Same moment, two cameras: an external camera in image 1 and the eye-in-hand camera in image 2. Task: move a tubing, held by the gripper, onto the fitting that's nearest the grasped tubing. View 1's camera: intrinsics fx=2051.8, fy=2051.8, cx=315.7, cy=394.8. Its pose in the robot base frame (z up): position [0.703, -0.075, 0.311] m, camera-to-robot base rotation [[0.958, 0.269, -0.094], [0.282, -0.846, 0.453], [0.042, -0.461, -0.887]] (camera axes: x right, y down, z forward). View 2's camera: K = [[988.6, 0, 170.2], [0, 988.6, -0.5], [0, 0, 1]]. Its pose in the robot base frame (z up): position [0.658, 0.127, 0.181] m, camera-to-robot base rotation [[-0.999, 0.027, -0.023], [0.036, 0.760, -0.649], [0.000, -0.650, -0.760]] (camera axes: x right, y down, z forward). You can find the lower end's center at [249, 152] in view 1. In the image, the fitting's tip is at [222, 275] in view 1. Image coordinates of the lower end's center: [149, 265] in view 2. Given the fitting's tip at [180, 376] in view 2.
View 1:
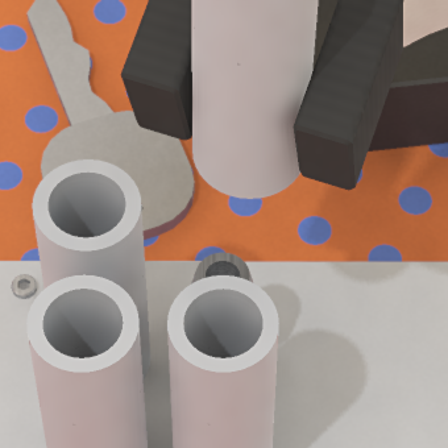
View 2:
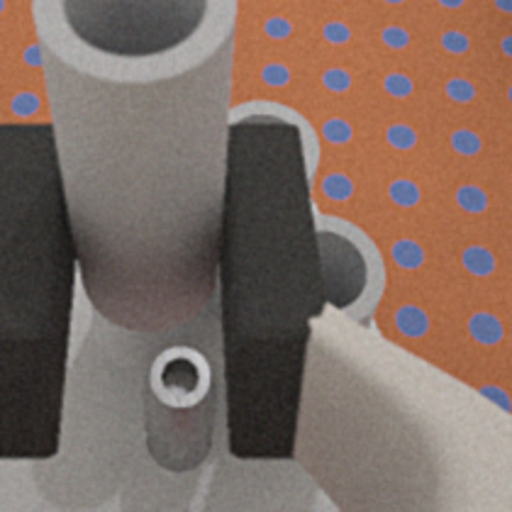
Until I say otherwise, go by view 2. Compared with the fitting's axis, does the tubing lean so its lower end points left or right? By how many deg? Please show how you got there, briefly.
Lower end at [149, 265]
30 mm back along its center line: [141, 117]
If it were straight, that would be at [143, 115]
The difference has a component of 2.4 px left
At about 11.27 px/mm, that's 2.4 / 11.27 = 0.2 mm
Its top leans asin(0.2 / 30) = 0° that way
So: 0°
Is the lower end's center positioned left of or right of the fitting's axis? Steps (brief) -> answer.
Lower end at [149, 265], fitting at [180, 376]
Gap along the axis ≈ 34.8 mm
Pushed straight on, it lands at [153, 377]
Its miss has a component of 26.8 px left
Scale that way ≈ 7.21 px/mm
Offset = 26.8 / 7.21 = 3.7 mm
So: Left
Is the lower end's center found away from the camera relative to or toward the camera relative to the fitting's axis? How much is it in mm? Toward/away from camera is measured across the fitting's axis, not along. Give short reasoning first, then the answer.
View 2: lower end at [149, 265], fitting at [180, 376]
View 1: lower end at [249, 152], fitting at [222, 275]
Let g be the gap along the axis, d the offset away from view 2's camera, and s the offset to the right in view 2
s ≈ -3.7 mm
In view 2 it looks 11.5 mm out along the axis: 0.34 g + 0.94 d + 0.04 s = 11.5
In view 1 it looks 16.9 mm out along the axis: 0.51 g - 0.81 d + 0.28 s = 16.9
Solving: g = 34.8 mm, d = -0.2 mm
So: 0.2 mm toward
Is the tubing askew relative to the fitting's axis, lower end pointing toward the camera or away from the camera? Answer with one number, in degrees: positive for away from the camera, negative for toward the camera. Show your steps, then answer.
Lower end at [149, 265]
30 mm back along its center line: [141, 117]
If it were straight, that would be at [143, 115]
The difference has a component of 2.0 px toward the camera
At about 9.42 px/mm, that's 2.0 / 9.42 = 0.2 mm
Its top leans asin(0.2 / 30) = 0° that way
So: 0
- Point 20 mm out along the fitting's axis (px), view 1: [223, 204]
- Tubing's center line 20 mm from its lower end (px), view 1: [252, 63]
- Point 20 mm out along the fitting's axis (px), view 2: [181, 318]
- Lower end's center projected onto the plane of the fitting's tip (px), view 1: [246, 282]
